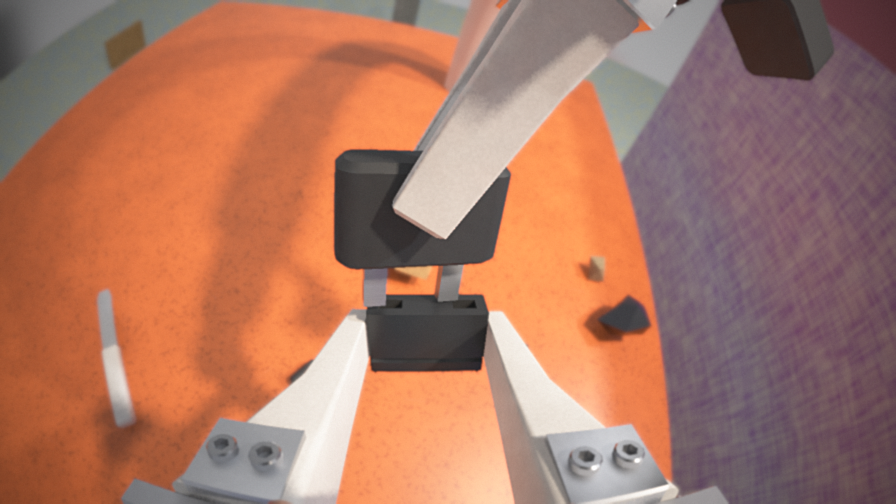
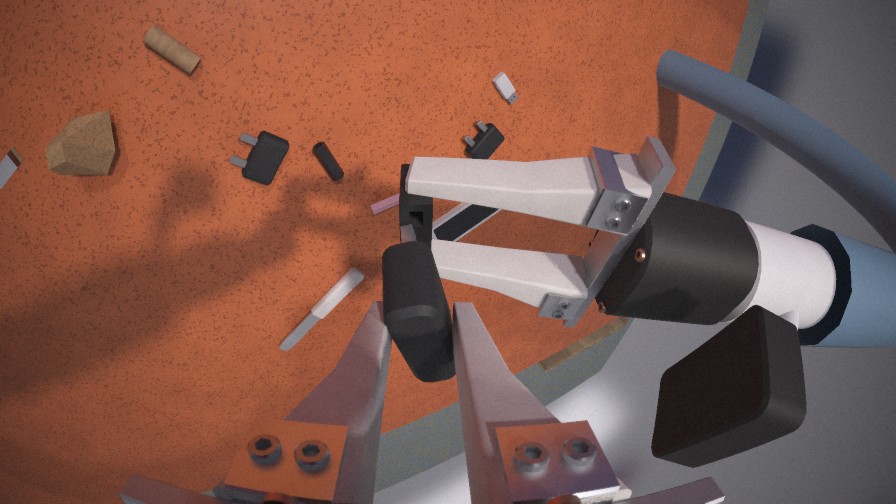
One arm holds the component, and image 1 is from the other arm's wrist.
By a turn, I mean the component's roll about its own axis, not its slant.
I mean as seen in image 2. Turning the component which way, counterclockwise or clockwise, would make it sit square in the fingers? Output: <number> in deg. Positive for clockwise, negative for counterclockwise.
13.7

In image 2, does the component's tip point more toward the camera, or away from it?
away
